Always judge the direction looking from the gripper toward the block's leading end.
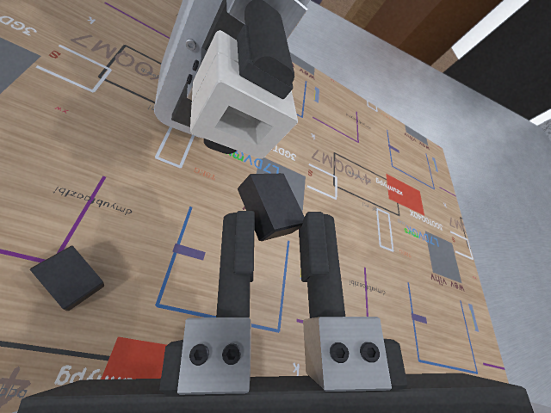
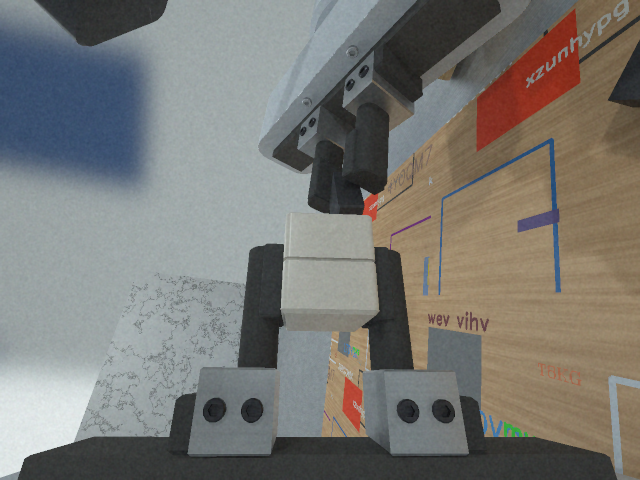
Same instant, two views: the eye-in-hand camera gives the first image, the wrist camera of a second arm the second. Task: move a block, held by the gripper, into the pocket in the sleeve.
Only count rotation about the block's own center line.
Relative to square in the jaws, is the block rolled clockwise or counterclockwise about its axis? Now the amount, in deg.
34° clockwise
